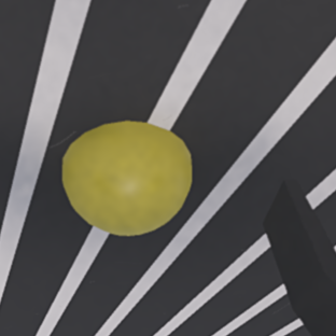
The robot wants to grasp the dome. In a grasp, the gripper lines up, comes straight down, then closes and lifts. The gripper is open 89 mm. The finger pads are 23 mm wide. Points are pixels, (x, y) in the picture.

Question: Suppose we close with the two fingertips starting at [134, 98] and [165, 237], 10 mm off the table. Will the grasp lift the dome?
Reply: Yes
